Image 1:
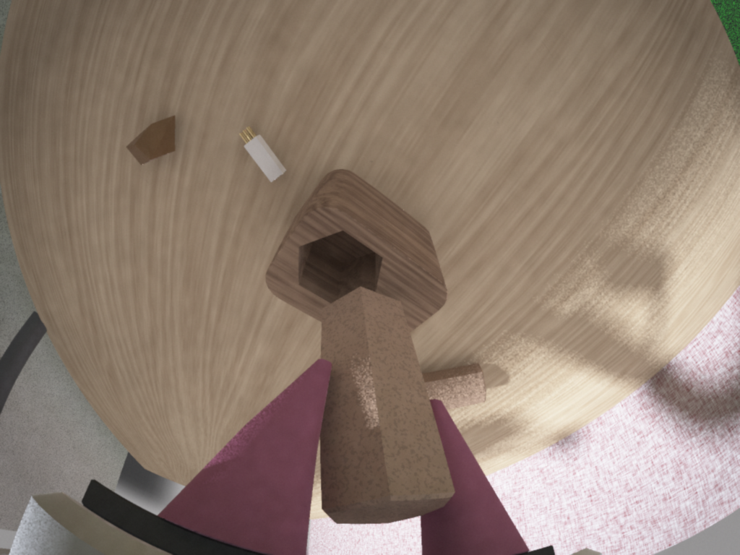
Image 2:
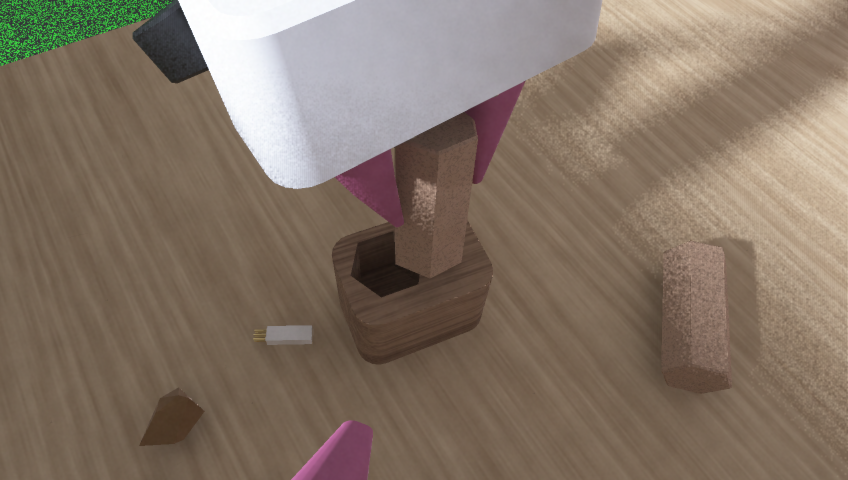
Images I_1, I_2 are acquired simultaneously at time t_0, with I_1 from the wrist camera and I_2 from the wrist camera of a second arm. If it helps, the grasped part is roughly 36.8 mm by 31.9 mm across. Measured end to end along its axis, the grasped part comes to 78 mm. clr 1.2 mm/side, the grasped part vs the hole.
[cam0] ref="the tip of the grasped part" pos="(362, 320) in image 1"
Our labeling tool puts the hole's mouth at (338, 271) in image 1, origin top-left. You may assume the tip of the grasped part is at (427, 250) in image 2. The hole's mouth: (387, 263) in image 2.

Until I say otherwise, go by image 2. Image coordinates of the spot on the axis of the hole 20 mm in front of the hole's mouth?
(387, 241)

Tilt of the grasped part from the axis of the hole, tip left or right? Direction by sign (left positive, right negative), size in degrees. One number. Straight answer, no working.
0

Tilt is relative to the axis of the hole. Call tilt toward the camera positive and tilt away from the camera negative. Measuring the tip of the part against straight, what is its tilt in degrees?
+8°

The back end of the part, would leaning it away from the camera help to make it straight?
No

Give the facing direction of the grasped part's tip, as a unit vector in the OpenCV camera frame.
[-0.04, 0.65, 0.76]

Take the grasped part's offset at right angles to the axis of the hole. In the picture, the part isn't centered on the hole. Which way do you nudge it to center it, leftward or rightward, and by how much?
Leftward, 19.7 mm

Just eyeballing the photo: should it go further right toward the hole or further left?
It should go further left.

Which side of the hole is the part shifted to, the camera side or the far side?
The far side, 1.3 mm.

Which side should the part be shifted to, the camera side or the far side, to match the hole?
The camera side, 1.3 mm.

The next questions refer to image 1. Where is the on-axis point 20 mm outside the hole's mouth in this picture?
(332, 303)

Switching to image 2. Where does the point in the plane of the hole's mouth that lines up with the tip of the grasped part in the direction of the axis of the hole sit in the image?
(426, 262)

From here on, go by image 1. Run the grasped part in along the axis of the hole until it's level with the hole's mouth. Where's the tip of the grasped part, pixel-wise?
(363, 302)

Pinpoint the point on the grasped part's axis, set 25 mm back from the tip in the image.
(368, 365)

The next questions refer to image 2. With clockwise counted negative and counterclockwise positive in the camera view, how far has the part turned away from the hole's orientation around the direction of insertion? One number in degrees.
+10°

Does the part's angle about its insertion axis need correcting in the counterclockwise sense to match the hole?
No.

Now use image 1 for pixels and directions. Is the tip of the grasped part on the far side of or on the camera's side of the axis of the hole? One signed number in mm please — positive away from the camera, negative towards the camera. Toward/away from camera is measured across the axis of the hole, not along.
15.5

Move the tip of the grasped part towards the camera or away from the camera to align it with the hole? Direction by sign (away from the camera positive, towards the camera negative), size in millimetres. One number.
-15.5

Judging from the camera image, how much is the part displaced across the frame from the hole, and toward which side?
12.3 mm toward the right
